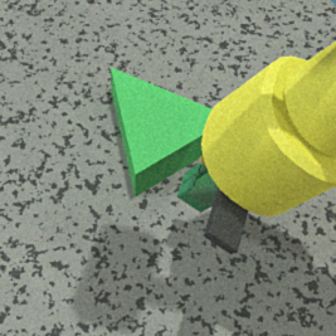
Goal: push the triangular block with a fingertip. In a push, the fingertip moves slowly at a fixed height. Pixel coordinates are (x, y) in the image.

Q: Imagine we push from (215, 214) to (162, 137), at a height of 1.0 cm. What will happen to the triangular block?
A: It slides along with almost no turn.
